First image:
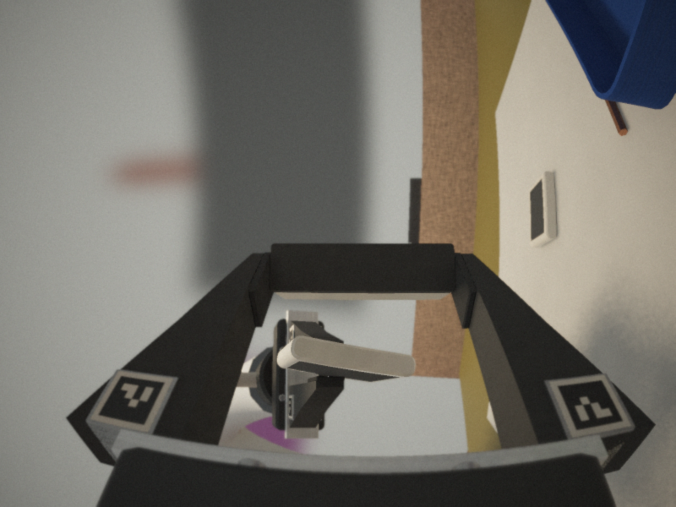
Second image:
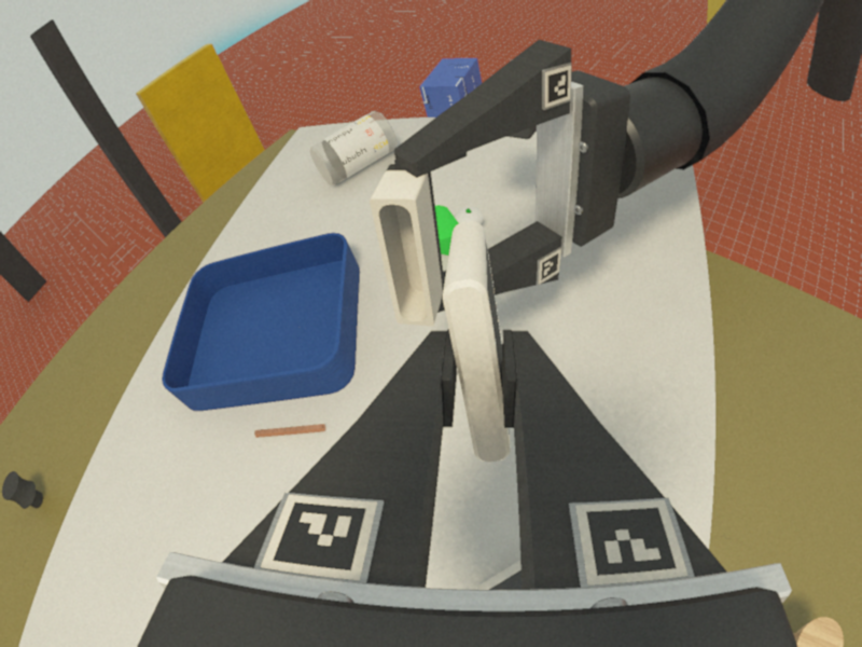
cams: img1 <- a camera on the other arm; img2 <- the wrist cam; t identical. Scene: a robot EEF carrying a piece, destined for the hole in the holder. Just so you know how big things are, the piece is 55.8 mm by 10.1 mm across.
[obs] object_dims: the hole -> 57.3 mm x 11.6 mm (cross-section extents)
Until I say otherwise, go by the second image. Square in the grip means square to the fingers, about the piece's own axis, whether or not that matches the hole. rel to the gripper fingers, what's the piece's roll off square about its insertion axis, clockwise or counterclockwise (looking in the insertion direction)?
counterclockwise

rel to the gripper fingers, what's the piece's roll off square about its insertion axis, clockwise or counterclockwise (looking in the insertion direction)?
counterclockwise

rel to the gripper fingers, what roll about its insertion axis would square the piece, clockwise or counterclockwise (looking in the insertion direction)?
clockwise

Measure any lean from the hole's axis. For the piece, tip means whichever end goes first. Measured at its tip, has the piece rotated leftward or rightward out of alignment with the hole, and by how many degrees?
Leftward, 2°

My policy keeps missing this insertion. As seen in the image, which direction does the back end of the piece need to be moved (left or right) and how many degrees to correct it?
Left, 2 degrees

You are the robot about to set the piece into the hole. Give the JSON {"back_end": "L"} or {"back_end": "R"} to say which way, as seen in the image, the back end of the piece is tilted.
{"back_end": "R"}

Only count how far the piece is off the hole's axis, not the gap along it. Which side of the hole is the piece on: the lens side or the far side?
the lens side

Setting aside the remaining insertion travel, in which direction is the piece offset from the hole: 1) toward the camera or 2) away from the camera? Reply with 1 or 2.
1

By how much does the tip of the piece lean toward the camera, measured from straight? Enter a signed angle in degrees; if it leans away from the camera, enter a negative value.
-21°

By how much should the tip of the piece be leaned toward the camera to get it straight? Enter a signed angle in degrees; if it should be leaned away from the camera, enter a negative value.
21°

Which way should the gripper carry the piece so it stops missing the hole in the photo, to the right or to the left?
It should carry it to the left.

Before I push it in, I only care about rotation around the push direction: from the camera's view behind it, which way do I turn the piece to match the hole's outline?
Clockwise

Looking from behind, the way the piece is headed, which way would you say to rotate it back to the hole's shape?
Clockwise.
